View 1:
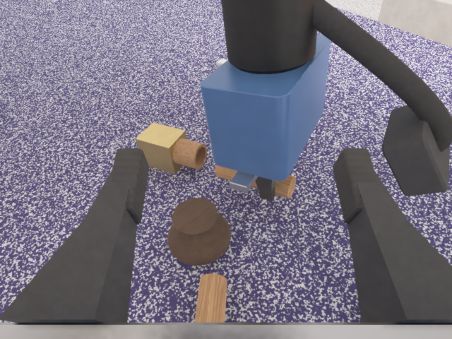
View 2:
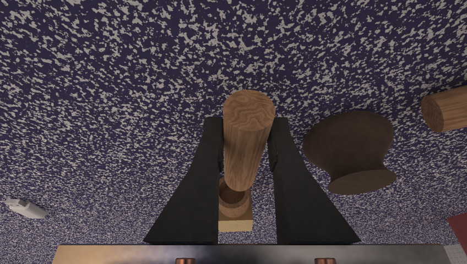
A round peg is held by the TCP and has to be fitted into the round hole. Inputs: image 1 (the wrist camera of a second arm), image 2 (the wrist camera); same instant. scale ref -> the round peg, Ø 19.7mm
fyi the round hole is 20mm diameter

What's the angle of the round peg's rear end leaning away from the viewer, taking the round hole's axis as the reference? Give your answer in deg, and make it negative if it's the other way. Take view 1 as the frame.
-6
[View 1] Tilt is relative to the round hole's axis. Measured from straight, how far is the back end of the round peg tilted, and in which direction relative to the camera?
6°, toward the camera
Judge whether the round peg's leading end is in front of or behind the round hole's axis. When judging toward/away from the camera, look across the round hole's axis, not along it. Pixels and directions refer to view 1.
in front
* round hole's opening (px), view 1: (200, 156)
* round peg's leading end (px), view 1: (220, 166)
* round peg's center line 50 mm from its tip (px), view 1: (268, 180)
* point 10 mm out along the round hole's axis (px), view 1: (209, 159)
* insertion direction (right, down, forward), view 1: [-0.90, -0.26, 0.35]
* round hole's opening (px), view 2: (231, 190)
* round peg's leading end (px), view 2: (239, 176)
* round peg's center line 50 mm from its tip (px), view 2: (245, 137)
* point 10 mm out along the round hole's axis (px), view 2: (231, 185)
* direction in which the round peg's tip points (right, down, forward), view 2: [-0.03, 0.52, 0.85]
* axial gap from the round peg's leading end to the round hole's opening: 25.3 mm
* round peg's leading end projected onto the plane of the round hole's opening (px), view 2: (240, 190)
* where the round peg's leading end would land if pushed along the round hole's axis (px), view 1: (197, 160)
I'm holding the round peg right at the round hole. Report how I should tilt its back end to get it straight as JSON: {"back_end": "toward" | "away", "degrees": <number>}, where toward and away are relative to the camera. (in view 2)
{"back_end": "away", "degrees": 4}
